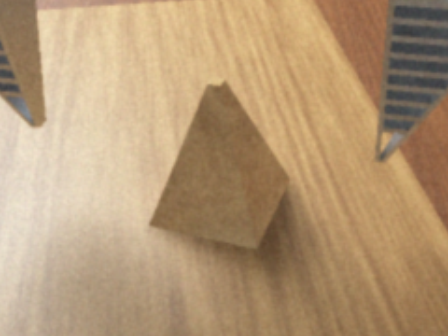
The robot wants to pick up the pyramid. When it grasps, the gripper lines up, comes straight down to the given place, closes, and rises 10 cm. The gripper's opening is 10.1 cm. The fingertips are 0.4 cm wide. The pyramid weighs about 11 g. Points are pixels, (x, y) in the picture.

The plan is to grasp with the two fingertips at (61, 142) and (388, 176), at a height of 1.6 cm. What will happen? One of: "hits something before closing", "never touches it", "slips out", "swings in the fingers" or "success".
success
